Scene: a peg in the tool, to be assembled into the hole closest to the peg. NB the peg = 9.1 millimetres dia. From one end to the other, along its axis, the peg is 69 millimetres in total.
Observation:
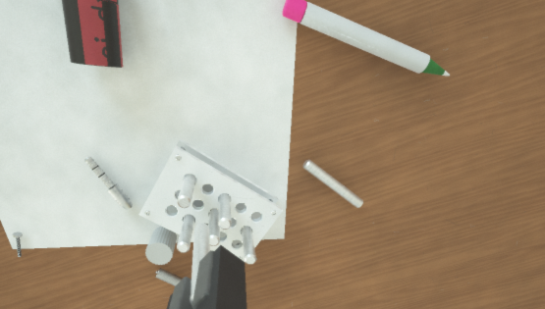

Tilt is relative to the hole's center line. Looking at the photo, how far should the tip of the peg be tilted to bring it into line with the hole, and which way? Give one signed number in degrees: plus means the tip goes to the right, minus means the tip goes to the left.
3°

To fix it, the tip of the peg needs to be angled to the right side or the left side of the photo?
It needs to be angled to the right side.

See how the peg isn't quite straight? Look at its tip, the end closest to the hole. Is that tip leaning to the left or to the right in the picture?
Left
